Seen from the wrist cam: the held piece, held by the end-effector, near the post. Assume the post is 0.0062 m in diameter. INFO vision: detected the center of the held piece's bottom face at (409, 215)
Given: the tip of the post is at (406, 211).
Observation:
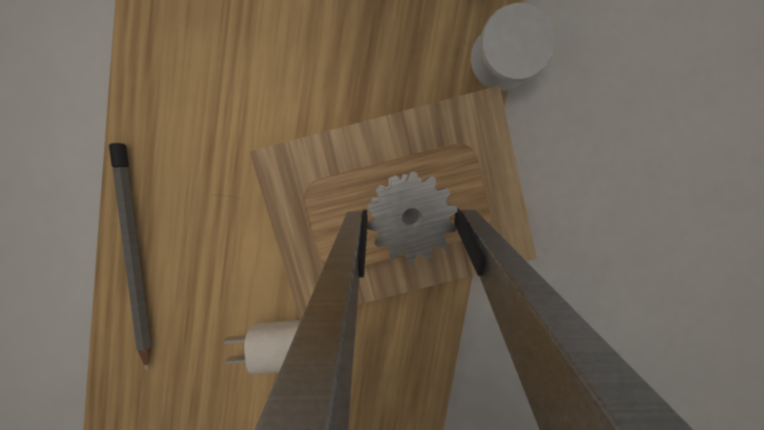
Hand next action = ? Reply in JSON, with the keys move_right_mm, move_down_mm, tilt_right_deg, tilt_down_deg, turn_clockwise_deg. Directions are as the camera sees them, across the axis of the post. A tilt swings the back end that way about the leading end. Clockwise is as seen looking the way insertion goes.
{"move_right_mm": 0.2, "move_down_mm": 0.1, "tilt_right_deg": 0, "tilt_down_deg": 0, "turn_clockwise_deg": 0}
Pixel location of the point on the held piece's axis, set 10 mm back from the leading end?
(411, 217)
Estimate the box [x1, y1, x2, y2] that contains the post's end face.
[399, 204, 413, 218]
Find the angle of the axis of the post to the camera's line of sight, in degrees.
6
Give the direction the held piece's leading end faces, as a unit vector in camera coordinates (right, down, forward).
[-0.01, -0.11, 0.99]
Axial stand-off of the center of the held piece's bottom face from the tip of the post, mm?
Unclear from nearly end-on: roughly 12 to 29 mm. A look from the side would settle it.
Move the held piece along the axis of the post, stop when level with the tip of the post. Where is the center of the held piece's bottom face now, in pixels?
(406, 210)
